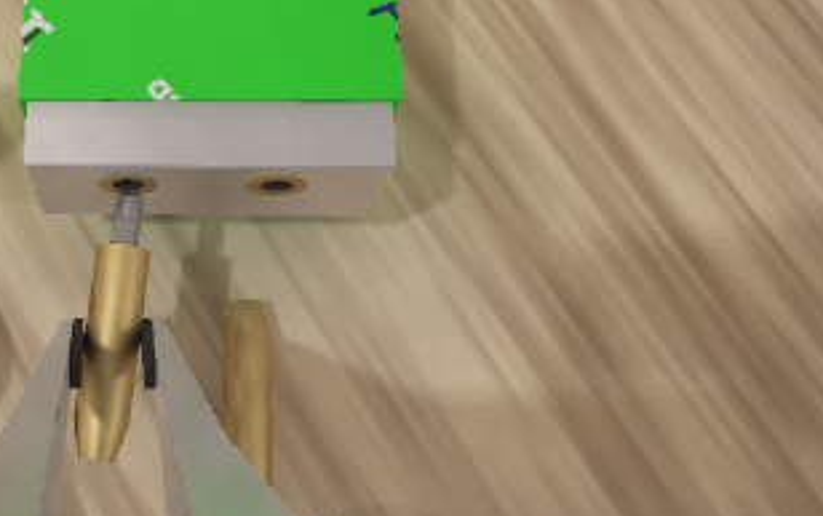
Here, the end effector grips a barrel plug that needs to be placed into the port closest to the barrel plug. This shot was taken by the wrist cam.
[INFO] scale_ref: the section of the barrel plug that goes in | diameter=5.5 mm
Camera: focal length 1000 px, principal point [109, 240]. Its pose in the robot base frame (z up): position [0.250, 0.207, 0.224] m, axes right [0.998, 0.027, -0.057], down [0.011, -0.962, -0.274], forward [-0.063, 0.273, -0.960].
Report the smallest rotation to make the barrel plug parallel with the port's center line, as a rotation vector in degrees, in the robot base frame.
[-2, 0, 6]
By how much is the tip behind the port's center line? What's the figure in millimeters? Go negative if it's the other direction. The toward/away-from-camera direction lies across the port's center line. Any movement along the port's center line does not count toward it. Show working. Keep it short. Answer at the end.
Tip at [130, 194], port at [128, 184]
Gap along the axis ≈ 0.4 mm
Pushed straight in, it lands at [130, 192]
Its miss has a component of 8.1 px away from the viewer
Scale that way ≈ 1.69 px/mm
Offset = 8.1 / 1.69 = 4.8 mm
Answer: +4.8
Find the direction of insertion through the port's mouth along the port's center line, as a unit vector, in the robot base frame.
[0.00, 1.00, 0.00]
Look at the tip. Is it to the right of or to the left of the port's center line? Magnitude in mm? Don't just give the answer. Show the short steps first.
Tip at [130, 194], port at [128, 184]
Gap along the axis ≈ 0.4 mm
Pushed straight in, it lands at [130, 192]
Its miss has a component of 2.9 px to the right
Scale that way ≈ 5.22 px/mm
Offset = 2.9 / 5.22 = 0.6 mm
Answer: 0.6 mm right
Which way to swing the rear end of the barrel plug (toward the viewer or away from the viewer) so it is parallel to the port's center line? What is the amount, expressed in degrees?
3° toward
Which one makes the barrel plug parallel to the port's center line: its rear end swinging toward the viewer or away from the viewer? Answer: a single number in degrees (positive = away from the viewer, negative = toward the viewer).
-3
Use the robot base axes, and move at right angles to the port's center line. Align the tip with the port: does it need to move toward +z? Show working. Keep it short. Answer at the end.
Move to the right ≈ -0.5 mm, along [1.00, 0.00, -0.05]
Move away from the viewer ≈ -4.8 mm, along [-0.05, 0.00, -1.00]
z: -0.5 × -0.05 + -4.8 × -1.0 = 4.8 mm
Answer: Yes
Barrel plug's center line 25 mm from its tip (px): [114, 321]
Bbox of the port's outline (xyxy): [111, 179, 144, 190]
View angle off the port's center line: 71°
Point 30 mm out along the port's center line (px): [124, 341]
